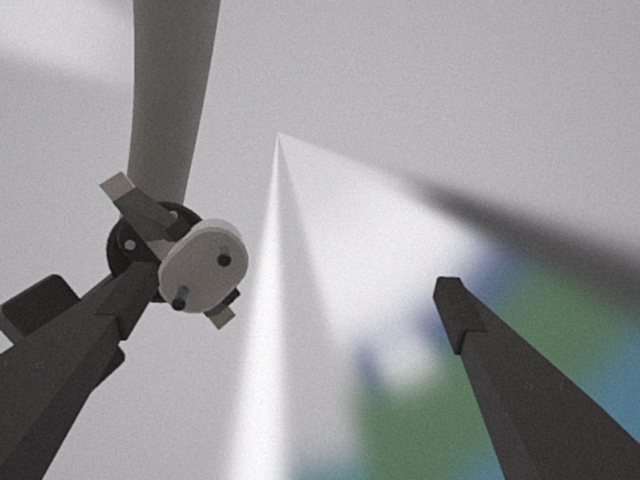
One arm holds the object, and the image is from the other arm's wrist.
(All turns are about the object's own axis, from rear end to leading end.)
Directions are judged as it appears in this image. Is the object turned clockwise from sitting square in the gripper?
no

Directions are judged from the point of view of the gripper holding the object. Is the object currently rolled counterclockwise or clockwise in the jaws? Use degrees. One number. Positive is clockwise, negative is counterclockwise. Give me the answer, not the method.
9.3

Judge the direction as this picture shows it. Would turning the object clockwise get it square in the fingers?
yes

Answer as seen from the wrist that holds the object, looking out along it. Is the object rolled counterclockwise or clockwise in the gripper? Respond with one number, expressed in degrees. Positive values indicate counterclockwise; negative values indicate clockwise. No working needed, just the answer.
-9.3

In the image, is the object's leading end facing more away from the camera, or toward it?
toward
